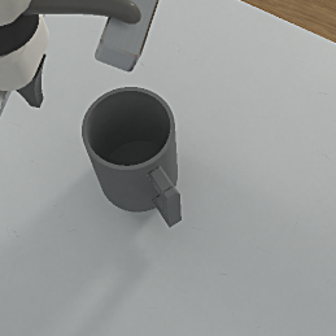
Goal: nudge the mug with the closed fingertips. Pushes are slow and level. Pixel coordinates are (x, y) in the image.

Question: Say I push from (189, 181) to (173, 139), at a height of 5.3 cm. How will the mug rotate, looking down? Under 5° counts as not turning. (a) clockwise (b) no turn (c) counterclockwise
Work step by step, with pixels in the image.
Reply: In the image, it goes mostly up.
The center of mass is at (138, 161). Projected to the push's height, it's at (137, 156).
The push's line passes right of the center of mass.
Pushing up, right of the center of mass, turns it counterclockwise.
Answer: c
